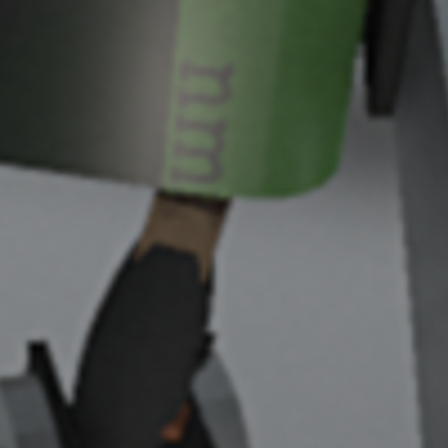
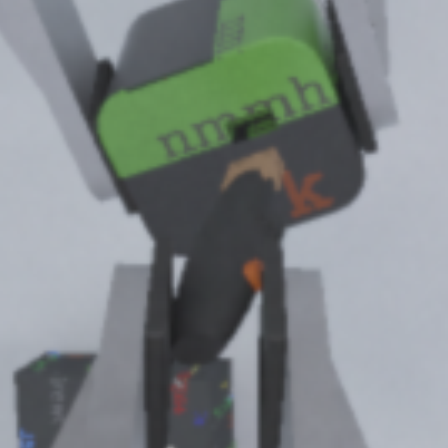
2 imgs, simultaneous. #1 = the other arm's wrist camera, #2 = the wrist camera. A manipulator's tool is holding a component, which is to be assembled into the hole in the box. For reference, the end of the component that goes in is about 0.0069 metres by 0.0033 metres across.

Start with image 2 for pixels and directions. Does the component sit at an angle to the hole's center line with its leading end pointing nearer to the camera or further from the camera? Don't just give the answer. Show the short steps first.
Leading end at (258, 164)
30 mm back along its center line: (217, 290)
If it were straight, that would be at (252, 279)
The difference has a component of 14.4 px further from the camera
At about 7.02 px/mm, that's 14.4 / 7.02 = 2.1 mm
Its tail end leans asin(2.1 / 30) = 4° that way, so its leading end points nearer to the camera
Answer: Nearer

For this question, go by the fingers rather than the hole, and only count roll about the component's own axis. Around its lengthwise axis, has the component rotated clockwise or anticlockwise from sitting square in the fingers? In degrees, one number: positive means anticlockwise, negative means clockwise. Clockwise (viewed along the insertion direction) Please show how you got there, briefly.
Across its leading end, its midline runs from (236, 172) to (280, 156)
Square in the fingers, that would run from (233, 161) to (282, 167)
So it's rolled about 30° anticlockwise
Answer: 30

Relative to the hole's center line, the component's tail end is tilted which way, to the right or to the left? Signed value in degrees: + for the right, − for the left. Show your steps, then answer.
Leading end at (258, 164)
30 mm back along its center line: (217, 290)
If it were straight, that would be at (252, 279)
The difference has a component of 34.7 px to the left
At about 8.5 px/mm, that's 34.7 / 8.5 = 4.1 mm
Its tail end leans asin(4.1 / 30) = 8° that way, so its leading end points to the right
Answer: -8

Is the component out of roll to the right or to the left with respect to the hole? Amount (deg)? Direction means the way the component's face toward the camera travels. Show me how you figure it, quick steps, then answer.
Across its leading end, its midline runs from (236, 172) to (280, 156)
Matched to the hole, that would run from (235, 170) to (281, 158)
So it's rolled about 5° to the left
Answer: Left, 5°

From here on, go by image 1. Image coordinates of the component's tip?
(193, 197)

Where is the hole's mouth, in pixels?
(192, 111)

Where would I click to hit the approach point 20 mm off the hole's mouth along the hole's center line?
(175, 277)

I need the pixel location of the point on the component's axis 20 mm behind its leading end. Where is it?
(145, 342)

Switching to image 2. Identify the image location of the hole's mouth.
(251, 125)

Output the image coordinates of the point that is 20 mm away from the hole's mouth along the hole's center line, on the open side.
(247, 190)

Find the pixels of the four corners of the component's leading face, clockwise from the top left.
(230, 162), (274, 146), (285, 165), (241, 181)

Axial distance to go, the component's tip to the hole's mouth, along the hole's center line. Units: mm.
10.7 mm

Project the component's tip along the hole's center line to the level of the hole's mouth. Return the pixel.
(259, 130)

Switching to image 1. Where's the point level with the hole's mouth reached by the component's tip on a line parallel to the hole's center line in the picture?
(203, 105)

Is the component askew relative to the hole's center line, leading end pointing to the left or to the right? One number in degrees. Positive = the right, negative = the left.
9

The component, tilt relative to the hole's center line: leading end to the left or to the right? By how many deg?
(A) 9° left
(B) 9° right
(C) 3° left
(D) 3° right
B

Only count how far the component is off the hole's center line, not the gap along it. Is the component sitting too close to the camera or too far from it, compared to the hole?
Too far
